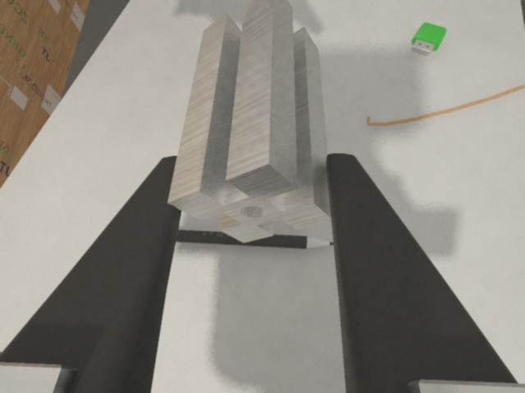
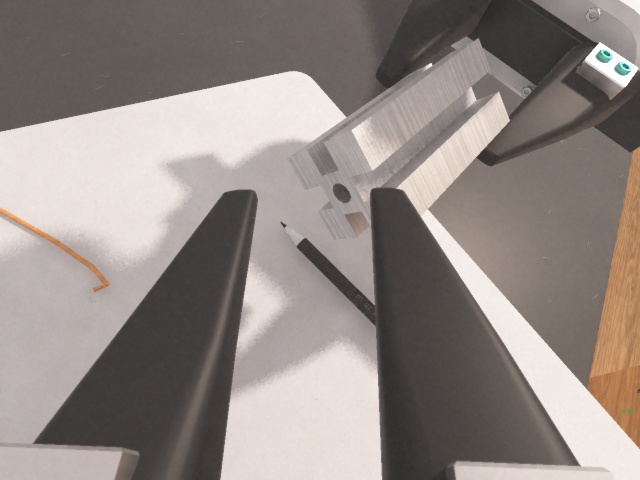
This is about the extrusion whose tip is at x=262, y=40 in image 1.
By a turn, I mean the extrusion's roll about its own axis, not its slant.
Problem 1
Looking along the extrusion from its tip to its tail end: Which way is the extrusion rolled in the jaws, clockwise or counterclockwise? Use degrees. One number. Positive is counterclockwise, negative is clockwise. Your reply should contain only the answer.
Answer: -32
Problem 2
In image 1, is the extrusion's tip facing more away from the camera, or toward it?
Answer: Away
